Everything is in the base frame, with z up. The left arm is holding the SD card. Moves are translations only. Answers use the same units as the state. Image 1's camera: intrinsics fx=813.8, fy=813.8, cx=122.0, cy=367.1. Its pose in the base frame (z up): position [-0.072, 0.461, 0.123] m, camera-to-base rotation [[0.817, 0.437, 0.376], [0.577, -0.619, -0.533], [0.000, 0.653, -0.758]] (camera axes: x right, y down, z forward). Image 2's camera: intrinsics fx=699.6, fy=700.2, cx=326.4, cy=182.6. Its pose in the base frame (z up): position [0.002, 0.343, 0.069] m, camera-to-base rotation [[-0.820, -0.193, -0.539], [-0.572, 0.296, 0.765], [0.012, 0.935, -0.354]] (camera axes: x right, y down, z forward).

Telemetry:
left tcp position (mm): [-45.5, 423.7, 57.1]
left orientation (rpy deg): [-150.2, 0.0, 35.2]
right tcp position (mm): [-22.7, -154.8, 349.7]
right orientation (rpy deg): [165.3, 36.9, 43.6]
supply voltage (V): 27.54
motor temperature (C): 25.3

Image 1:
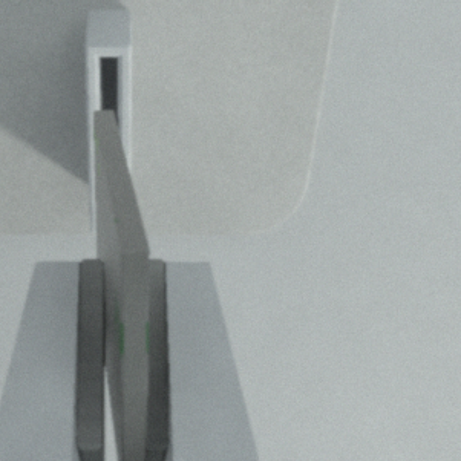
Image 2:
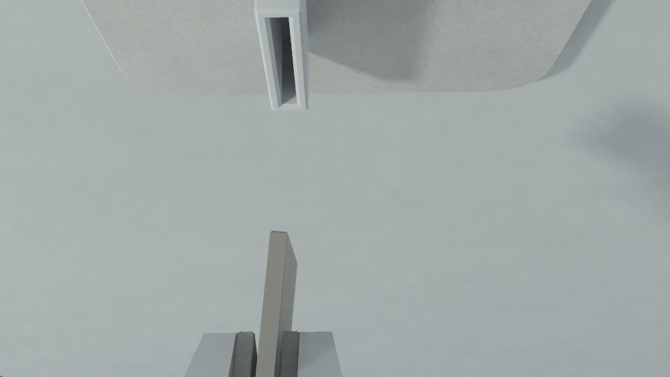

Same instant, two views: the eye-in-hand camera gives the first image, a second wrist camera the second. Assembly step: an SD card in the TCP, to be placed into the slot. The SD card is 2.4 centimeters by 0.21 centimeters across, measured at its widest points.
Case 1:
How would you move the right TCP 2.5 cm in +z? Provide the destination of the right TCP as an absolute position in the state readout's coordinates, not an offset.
[-22.7, -154.8, 374.7]
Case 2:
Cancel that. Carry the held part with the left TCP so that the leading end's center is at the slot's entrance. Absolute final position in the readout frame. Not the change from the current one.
[-43.2, 420.6, 31.5]
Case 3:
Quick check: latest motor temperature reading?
25.3 C
